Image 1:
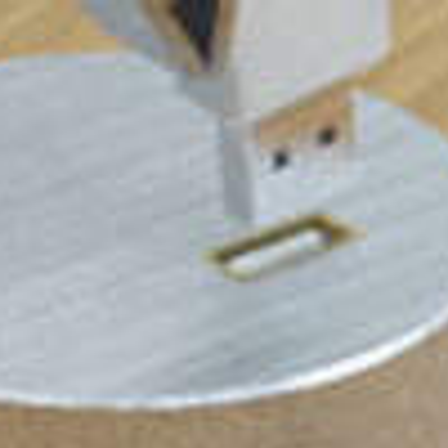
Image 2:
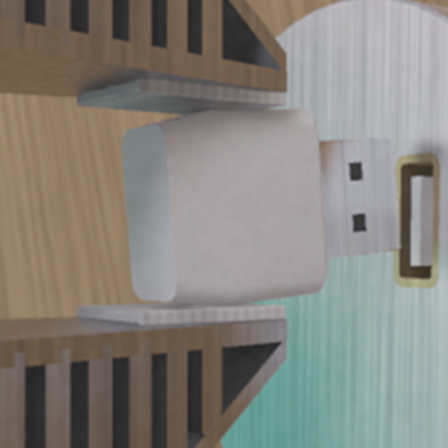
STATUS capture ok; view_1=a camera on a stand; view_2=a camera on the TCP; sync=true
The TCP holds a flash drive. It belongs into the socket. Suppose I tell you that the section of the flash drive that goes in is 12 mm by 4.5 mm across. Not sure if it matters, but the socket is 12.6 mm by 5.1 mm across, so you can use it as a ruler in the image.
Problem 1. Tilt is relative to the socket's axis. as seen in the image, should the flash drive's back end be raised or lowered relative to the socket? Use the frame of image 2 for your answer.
it should be raised.
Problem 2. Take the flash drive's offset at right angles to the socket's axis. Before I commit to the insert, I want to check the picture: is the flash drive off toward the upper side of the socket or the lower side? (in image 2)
It's off toward the upper side in the picture.
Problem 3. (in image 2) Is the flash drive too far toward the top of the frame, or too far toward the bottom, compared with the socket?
Too far toward the top
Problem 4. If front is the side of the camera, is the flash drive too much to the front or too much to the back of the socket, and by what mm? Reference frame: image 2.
Too much to the back, 2.1 mm.
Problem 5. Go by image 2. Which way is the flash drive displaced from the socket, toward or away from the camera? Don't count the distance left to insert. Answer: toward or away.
away
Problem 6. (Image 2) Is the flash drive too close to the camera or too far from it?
Too far
